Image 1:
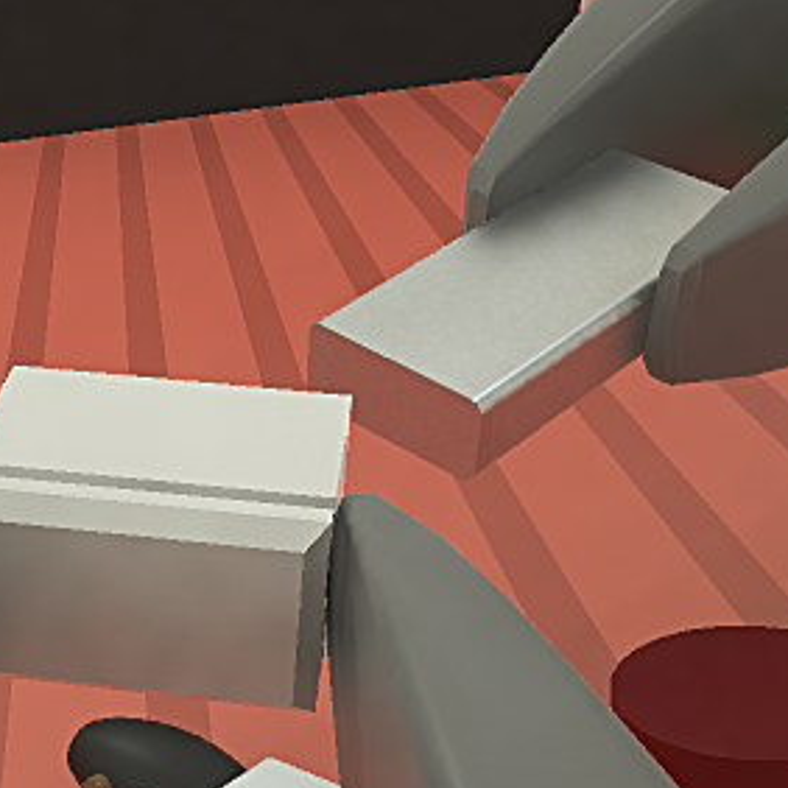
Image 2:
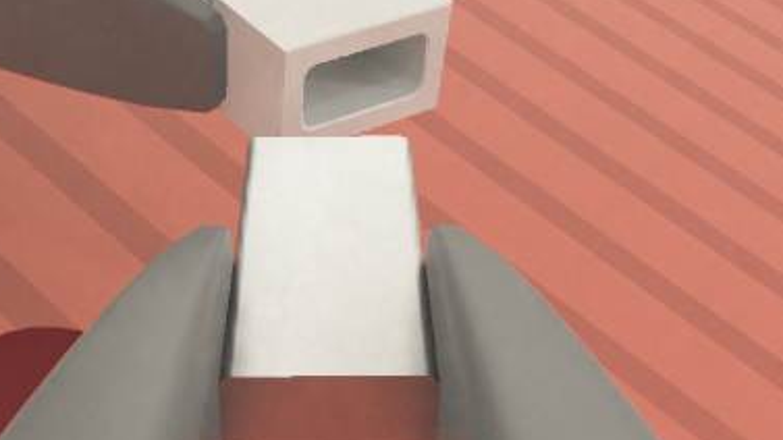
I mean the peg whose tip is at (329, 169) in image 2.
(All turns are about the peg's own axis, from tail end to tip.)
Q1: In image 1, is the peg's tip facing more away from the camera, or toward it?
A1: Toward
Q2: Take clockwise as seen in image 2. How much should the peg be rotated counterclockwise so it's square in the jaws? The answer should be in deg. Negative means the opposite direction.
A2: -0.4
